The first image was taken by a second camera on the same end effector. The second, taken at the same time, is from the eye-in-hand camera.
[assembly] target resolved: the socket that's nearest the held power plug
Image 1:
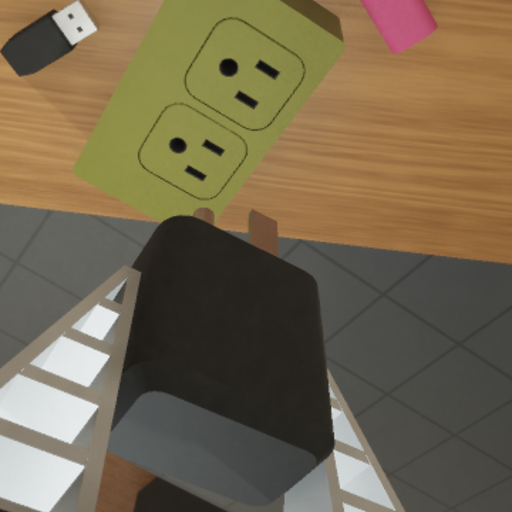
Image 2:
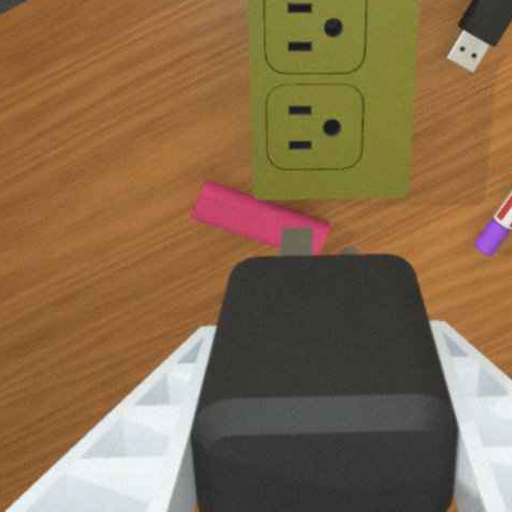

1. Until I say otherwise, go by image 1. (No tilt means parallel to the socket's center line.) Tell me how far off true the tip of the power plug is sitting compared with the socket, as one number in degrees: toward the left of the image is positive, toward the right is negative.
3°

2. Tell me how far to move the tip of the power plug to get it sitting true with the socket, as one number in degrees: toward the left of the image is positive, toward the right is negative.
-3°

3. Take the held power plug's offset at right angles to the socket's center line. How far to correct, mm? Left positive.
2.4 mm
